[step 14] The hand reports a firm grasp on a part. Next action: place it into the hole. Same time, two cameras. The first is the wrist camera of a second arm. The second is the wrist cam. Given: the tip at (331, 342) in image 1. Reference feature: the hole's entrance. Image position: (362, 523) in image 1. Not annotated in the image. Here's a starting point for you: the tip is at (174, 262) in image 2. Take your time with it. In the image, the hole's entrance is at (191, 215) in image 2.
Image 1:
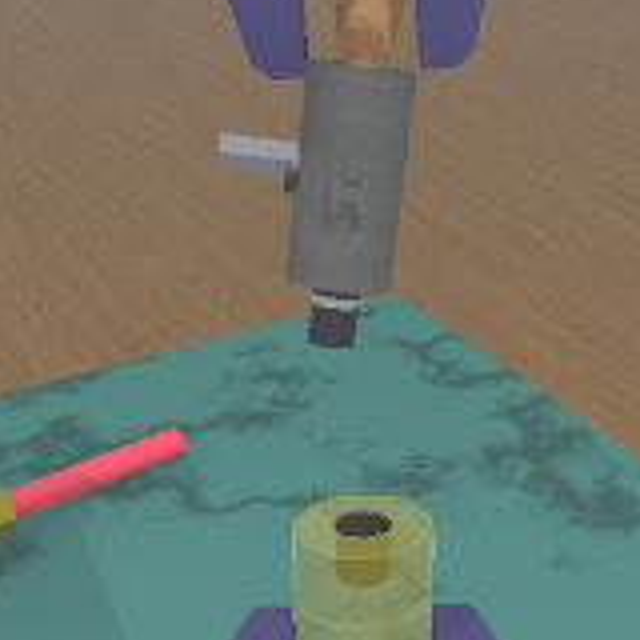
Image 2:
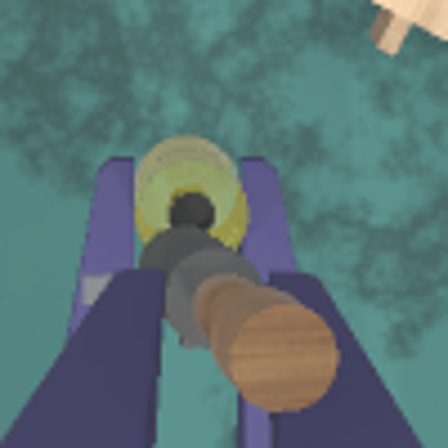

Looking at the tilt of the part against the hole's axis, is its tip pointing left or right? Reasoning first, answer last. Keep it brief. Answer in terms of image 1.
Tip at (331, 342)
30 mm back along its center line: (363, 61)
If it were straight, that would be at (326, 61)
The difference has a component of 37.2 px right
At about 9.77 px/mm, that's 37.2 / 9.77 = 3.8 mm
Its rear end leans asin(3.8 / 30) = 7° that way, so its tip points left
Final answer: Left

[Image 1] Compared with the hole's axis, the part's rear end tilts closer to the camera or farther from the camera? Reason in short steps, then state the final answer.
If it were straight, the part would be seen about 71° from end-on
It's seen about 77° from end-on
Its rear end leans 77 - 71 = 6° farther from the camera, so its tip points closer to the camera
Final answer: Farther

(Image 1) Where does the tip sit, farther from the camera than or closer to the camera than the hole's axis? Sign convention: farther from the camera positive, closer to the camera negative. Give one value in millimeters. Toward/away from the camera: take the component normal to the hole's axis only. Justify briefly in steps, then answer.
Tip at (331, 342), hole at (362, 523)
Gap along the axis ≈ 23.1 mm
Pushed straight in, it lands at (334, 529)
Its miss has a component of 5.8 px closer to the camera
Scale that way ≈ 3.77 px/mm
Offset = 5.8 / 3.77 = 1.5 mm
Final answer: -1.5
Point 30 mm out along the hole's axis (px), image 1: (360, 277)
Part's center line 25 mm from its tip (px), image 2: (208, 292)
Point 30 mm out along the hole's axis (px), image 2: (202, 263)
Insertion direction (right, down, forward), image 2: [-0.04, -0.15, 0.99]
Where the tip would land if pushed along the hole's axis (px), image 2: (169, 226)

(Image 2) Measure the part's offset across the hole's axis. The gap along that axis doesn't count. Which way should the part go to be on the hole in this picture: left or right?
right

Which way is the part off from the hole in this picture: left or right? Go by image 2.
left
